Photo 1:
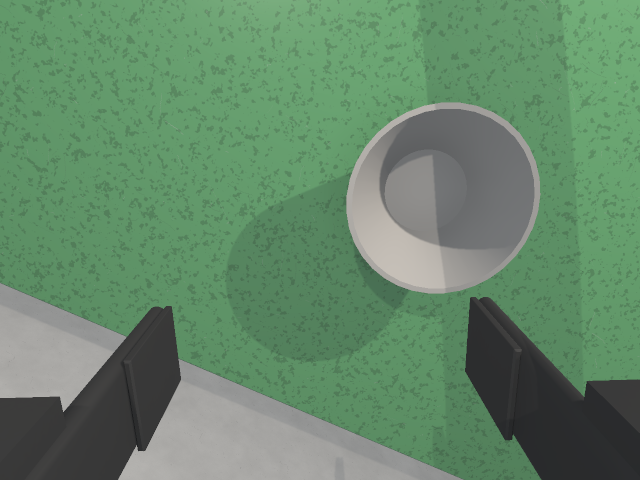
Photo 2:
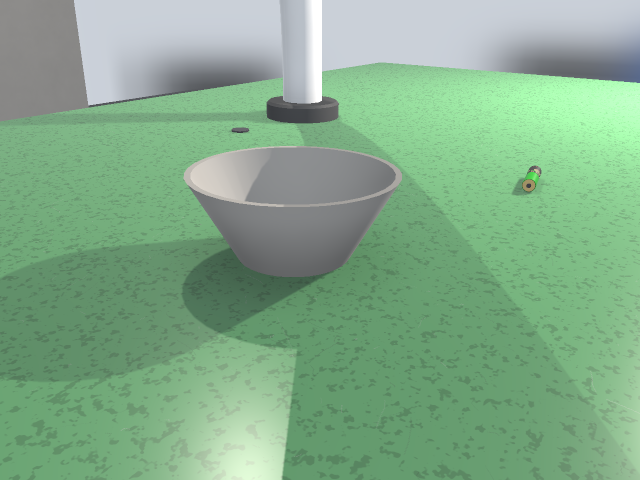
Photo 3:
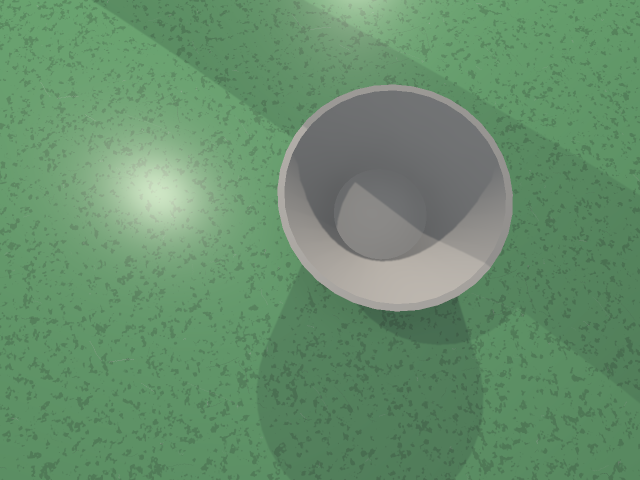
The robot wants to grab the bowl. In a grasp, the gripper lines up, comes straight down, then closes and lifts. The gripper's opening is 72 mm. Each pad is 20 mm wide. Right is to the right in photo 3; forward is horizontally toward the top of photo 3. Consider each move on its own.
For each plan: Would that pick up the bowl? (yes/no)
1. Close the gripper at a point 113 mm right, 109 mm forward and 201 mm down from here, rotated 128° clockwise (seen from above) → no
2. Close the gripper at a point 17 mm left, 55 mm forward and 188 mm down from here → no
